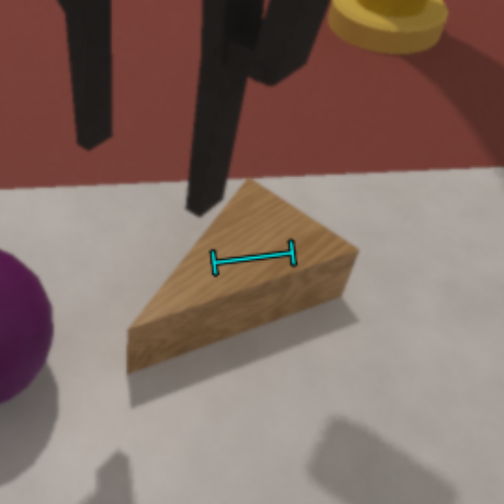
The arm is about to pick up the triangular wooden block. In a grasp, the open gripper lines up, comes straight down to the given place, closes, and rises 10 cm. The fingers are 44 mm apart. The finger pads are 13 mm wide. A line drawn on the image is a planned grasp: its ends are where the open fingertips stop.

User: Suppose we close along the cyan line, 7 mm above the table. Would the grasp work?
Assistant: No
